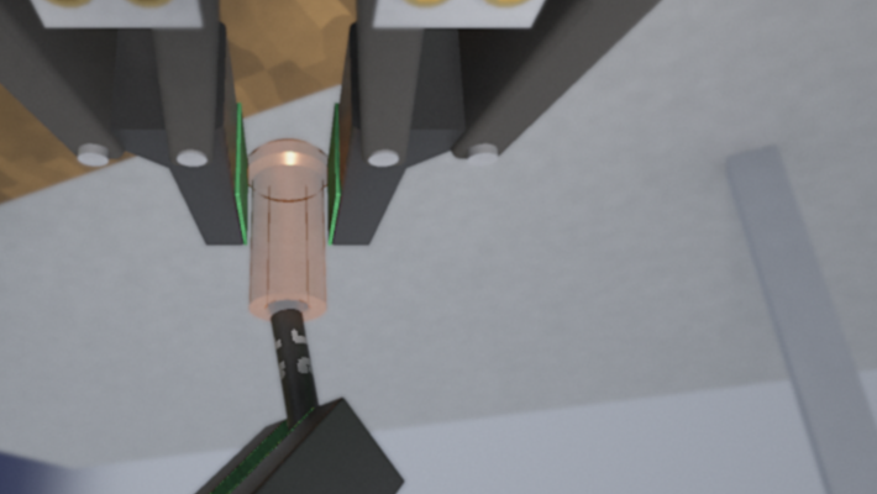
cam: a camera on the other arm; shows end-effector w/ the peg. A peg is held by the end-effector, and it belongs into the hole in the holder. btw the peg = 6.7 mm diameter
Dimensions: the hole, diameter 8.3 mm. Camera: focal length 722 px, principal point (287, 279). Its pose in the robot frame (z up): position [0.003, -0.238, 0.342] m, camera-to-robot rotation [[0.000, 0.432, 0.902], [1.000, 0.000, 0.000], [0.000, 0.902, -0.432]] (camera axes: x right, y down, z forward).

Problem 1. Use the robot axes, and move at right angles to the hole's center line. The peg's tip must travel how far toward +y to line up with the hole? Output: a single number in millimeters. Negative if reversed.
+0.3
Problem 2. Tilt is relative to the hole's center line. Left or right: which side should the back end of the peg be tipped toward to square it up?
Left
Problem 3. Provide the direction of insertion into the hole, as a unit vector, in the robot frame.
[-0.01, 0.00, -1.00]
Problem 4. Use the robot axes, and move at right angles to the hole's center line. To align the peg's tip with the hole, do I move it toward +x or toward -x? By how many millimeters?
-x, 1.6 mm
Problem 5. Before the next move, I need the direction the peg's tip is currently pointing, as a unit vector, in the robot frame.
[0.00, -0.16, -0.99]
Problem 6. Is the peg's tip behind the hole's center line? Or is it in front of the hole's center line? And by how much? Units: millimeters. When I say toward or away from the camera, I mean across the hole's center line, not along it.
behind, 1.6 mm
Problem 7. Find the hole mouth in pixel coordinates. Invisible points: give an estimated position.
(287, 308)
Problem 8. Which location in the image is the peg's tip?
(286, 314)
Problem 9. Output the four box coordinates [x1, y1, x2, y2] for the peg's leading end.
[269, 307, 302, 321]
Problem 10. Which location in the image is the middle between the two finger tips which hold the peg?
(330, 452)
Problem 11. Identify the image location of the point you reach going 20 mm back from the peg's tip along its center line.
(302, 410)
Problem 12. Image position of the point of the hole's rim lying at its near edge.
(287, 300)
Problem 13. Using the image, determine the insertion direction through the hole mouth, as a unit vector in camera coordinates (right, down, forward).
[0.00, -0.91, 0.42]
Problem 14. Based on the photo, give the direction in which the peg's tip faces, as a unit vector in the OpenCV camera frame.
[-0.16, -0.89, 0.42]
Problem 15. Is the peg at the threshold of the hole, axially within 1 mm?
yes
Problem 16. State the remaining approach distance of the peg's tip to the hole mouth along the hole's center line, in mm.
0.6 mm
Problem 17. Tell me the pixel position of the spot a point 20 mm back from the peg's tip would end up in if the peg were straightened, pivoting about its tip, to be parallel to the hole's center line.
(286, 412)
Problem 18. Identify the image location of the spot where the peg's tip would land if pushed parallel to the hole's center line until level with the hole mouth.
(286, 312)
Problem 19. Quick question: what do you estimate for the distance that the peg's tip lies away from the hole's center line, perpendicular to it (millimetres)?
1.7 mm
